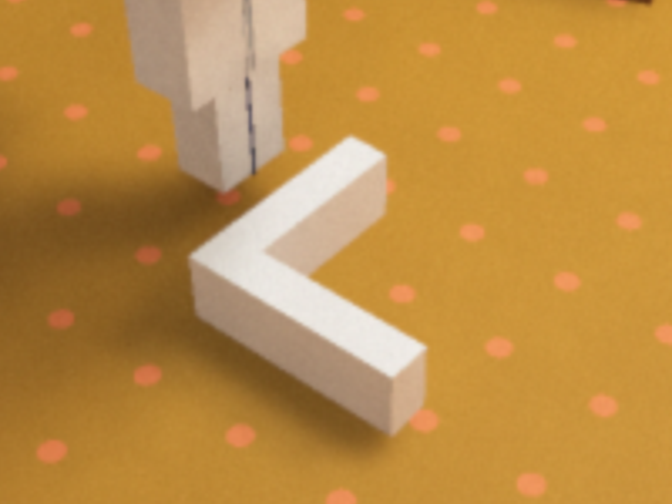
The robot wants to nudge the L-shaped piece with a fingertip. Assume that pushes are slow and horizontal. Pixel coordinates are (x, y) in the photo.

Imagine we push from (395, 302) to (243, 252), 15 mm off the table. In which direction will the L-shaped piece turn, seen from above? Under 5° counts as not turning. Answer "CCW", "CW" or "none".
none
